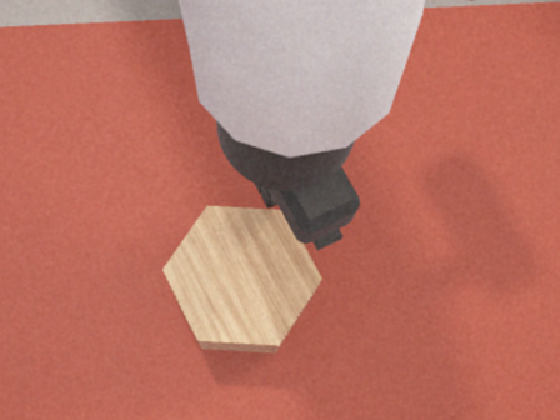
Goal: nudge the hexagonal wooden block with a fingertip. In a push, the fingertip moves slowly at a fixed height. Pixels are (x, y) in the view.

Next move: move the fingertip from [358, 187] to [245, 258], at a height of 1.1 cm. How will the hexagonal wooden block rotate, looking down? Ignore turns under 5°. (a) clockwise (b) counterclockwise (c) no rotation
b
